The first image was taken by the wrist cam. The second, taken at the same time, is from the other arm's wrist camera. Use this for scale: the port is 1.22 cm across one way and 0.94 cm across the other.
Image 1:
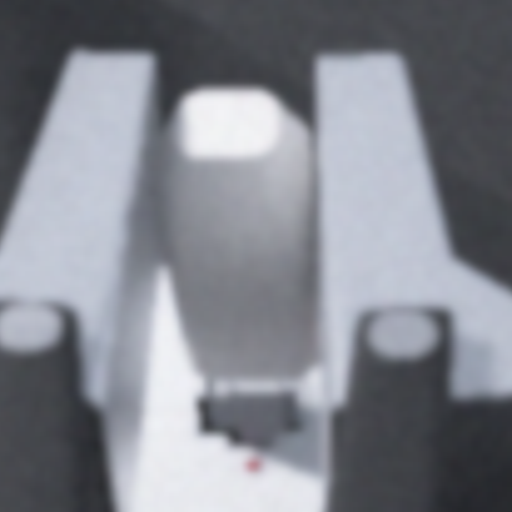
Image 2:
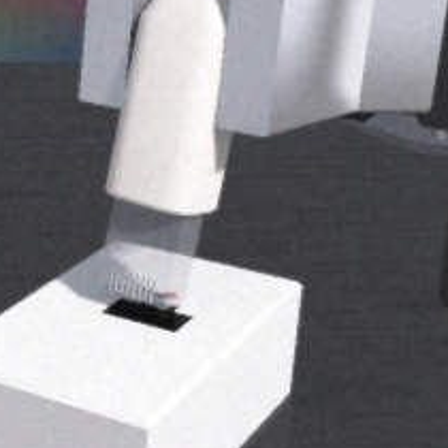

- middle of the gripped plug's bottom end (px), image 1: (264, 405)
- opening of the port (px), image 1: (248, 413)
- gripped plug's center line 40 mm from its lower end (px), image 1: (234, 183)
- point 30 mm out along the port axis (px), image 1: (239, 222)
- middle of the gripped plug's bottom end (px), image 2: (139, 295)
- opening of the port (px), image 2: (147, 314)
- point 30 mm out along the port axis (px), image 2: (161, 125)
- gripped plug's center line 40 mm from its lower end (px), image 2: (194, 38)
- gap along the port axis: 2.3 mm
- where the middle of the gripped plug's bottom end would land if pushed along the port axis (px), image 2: (138, 309)
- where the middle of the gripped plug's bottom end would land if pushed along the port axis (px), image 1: (264, 418)

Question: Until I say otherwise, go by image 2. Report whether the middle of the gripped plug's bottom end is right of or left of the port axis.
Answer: left

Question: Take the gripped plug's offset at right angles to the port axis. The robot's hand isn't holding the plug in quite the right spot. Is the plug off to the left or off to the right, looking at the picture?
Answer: It's off to the left.

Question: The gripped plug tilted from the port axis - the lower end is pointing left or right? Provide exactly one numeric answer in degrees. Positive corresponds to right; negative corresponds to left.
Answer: -7

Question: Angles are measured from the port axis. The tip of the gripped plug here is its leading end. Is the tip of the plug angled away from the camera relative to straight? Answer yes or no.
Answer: no

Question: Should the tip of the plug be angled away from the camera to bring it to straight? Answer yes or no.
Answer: yes

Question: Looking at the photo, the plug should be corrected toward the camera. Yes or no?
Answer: Yes

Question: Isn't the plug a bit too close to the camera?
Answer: No

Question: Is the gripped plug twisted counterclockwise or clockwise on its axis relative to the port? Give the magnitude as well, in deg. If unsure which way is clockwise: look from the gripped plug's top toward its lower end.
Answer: clockwise, 5°
